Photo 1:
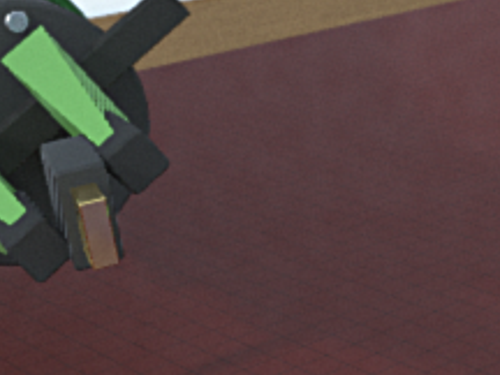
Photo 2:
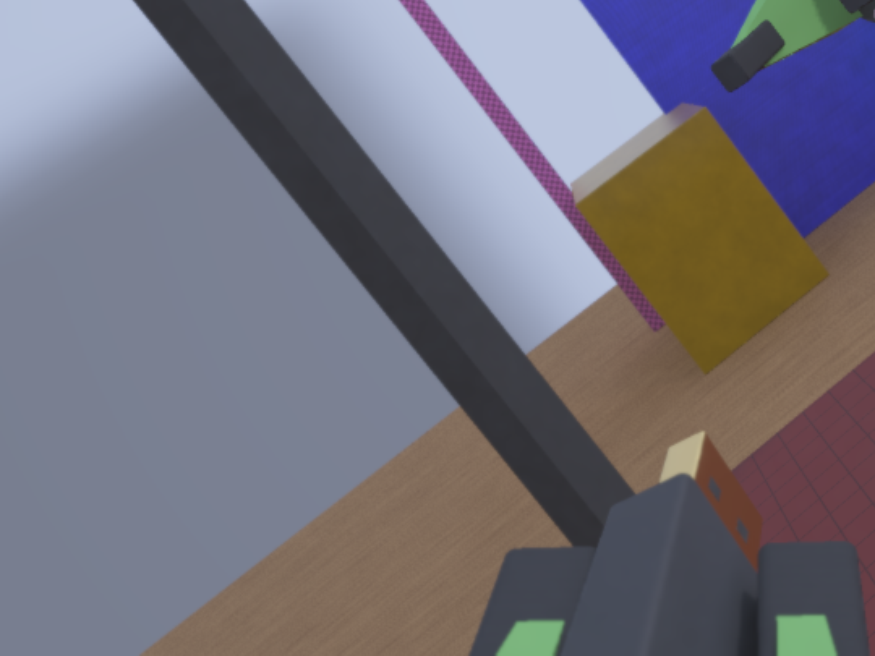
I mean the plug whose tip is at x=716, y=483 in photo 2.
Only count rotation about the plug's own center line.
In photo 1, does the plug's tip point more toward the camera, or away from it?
Toward

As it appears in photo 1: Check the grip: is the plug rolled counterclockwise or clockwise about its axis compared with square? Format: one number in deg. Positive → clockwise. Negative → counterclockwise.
29

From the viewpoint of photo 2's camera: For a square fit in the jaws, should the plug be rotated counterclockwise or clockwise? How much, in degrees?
Clockwise, 29 degrees

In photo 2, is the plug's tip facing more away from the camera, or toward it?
Away

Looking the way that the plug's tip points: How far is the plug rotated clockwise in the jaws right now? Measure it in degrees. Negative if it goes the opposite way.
-29

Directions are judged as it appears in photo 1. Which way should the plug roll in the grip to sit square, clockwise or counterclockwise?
Counterclockwise
